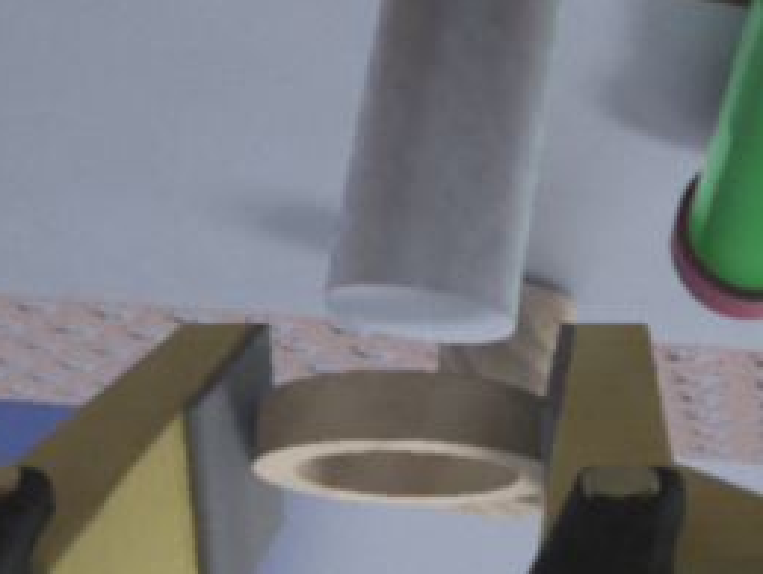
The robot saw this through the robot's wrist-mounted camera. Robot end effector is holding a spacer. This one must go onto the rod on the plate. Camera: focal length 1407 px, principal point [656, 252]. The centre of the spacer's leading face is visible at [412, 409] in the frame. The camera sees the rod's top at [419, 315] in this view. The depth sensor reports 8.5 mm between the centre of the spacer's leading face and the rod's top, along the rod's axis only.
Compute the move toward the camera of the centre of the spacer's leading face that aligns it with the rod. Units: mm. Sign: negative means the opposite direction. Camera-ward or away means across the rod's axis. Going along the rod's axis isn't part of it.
-0.4
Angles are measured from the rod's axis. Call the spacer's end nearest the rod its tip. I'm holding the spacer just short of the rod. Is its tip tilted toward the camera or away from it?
Away from the camera.
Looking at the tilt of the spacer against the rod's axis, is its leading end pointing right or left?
left
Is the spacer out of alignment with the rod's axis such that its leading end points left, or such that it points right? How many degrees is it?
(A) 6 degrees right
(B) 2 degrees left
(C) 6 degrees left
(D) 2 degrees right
C
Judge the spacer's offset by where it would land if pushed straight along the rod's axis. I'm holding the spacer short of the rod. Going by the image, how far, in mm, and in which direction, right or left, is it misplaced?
0.7 mm, right
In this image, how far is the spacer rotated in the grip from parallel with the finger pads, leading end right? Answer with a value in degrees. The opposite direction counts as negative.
0
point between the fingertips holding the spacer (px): [420, 423]
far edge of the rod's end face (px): [415, 339]
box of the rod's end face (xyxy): [323, 285, 514, 343]
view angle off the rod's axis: 75 degrees
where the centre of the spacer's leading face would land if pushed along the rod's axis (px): [427, 316]
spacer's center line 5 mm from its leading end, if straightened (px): [402, 466]
